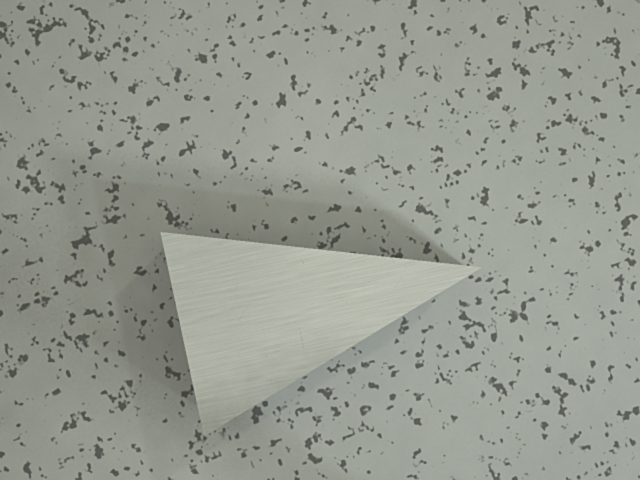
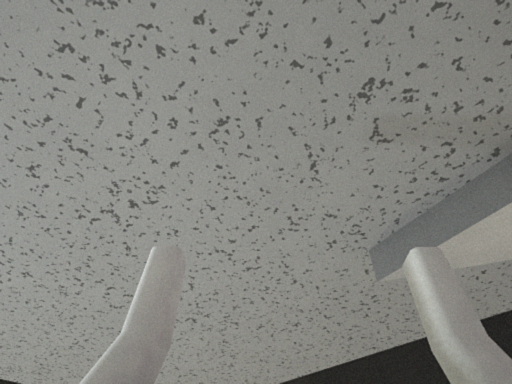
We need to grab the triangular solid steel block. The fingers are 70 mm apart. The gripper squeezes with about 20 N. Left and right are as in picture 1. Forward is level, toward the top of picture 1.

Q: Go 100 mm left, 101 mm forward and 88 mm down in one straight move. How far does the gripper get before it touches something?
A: About 98 mm
